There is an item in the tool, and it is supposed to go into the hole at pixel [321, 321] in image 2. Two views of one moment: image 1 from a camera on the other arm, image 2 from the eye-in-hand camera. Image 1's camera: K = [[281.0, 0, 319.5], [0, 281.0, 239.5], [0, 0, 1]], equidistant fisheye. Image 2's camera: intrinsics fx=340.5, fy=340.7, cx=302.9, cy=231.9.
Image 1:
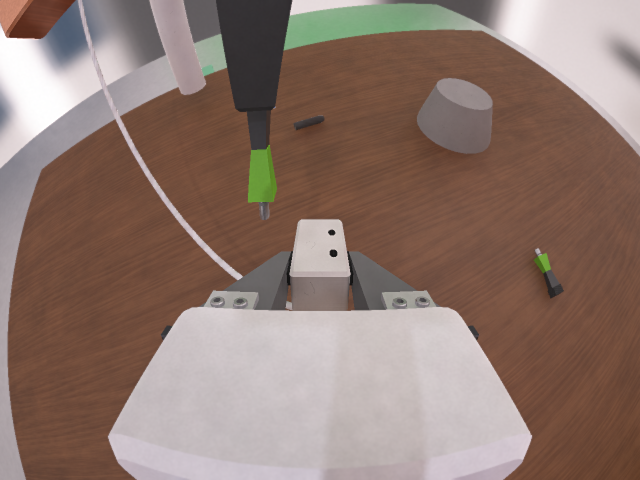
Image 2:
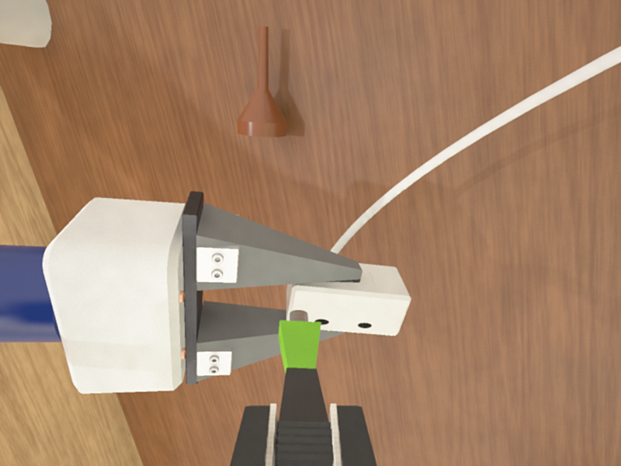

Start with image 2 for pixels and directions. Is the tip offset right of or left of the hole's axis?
left

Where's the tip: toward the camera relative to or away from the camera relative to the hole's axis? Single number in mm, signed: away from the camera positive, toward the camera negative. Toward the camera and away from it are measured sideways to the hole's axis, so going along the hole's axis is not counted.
-31.9

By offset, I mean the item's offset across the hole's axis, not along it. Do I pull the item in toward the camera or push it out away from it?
Push it out away from the camera, 31.9 mm.

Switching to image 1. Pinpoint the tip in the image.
(264, 216)

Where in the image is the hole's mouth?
(333, 253)

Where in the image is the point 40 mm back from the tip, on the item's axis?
(259, 115)

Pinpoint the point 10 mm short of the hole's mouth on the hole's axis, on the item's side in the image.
(333, 235)

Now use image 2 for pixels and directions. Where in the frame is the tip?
(298, 313)

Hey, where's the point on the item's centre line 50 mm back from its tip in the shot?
(303, 442)

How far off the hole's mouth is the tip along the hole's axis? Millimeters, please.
27.1 mm

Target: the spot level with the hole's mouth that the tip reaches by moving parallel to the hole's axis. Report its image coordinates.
(297, 273)

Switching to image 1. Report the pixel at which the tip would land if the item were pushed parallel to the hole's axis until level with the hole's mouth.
(270, 272)
